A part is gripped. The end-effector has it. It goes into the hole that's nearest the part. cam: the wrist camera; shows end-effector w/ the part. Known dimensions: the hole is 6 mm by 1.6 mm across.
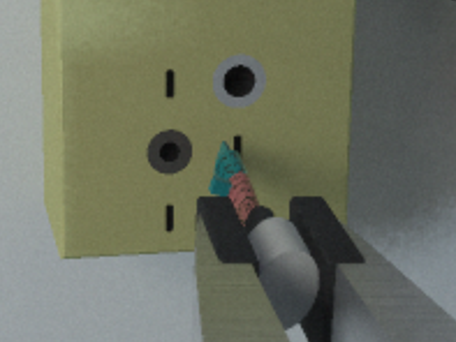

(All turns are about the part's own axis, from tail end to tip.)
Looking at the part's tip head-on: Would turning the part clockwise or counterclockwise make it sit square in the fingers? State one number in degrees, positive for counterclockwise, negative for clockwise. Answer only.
-17
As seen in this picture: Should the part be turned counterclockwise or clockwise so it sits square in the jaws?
Counterclockwise
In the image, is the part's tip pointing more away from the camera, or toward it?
Away
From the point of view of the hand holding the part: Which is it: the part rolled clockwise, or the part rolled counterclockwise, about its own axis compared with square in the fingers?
Clockwise
